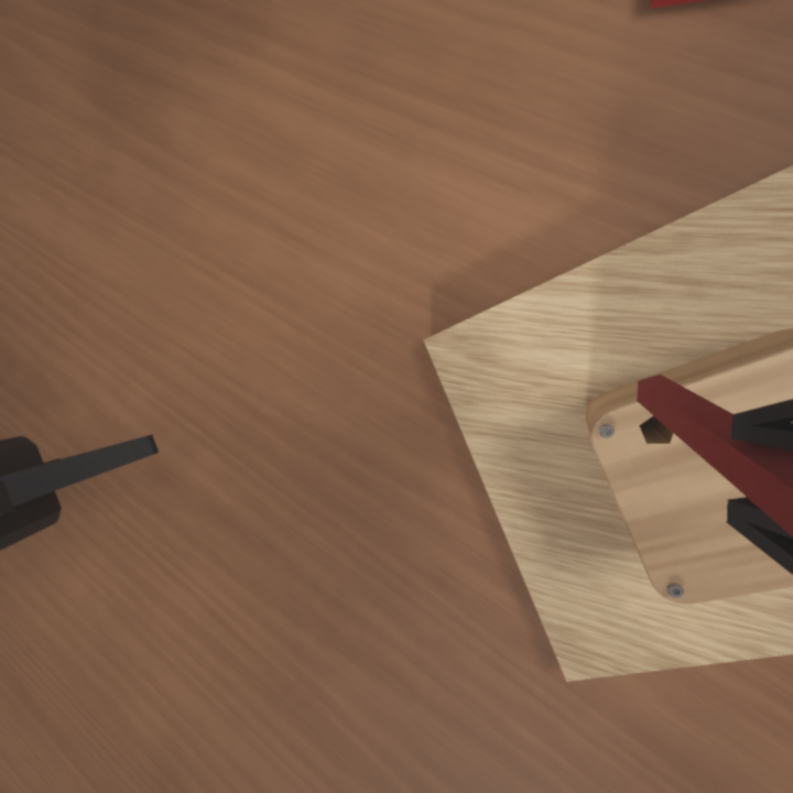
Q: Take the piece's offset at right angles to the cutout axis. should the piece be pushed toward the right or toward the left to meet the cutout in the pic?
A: toward the right
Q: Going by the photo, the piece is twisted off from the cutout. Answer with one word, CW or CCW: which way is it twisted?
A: CW
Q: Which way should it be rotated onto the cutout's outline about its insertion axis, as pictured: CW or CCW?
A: CCW
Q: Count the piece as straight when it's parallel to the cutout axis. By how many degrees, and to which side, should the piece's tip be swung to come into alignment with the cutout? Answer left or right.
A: 6 degrees, right
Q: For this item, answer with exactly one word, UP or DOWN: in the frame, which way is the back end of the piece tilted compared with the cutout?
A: DOWN
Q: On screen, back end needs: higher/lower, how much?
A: Higher, 5°
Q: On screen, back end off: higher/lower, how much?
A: Lower, 5°
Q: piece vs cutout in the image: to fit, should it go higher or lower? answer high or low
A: low
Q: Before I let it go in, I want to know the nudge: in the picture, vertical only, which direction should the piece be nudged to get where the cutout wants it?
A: Down
